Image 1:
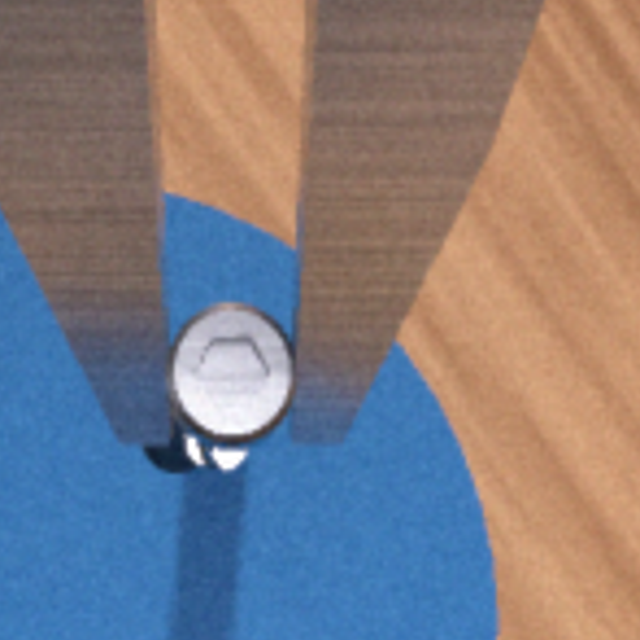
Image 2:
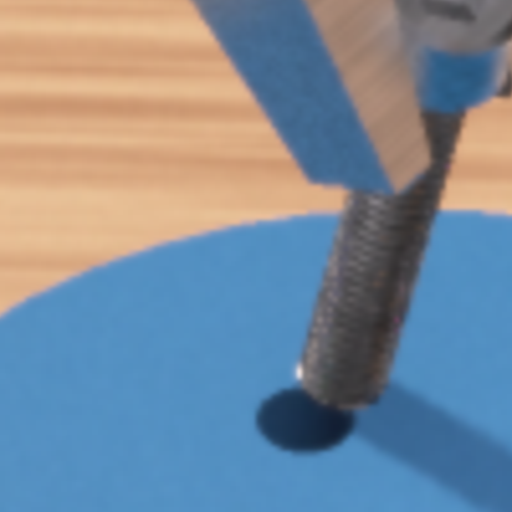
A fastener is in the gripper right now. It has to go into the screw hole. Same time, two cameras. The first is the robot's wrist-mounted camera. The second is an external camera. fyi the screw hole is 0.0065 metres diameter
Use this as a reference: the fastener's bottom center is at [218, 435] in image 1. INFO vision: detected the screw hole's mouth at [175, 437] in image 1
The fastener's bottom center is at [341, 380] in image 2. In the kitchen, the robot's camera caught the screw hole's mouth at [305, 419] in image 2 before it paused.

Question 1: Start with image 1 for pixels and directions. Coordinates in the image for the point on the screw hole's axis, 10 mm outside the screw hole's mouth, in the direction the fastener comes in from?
[172, 397]
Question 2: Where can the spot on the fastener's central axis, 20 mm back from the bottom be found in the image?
[225, 403]
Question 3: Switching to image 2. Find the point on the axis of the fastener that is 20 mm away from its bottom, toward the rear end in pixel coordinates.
[402, 167]
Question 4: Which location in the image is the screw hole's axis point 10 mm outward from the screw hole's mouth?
[306, 303]
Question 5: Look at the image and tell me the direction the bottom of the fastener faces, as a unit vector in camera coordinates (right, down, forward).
[-0.23, 0.63, 0.75]
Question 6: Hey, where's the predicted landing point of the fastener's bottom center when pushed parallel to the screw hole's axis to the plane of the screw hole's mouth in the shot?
[341, 388]
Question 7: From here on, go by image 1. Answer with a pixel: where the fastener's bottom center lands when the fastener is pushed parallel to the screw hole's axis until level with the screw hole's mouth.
[218, 437]
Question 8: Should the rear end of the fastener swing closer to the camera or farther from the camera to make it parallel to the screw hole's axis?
farther
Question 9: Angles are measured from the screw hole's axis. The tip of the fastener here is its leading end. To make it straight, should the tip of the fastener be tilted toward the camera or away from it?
The tip should be tilted 11.7° toward the camera.
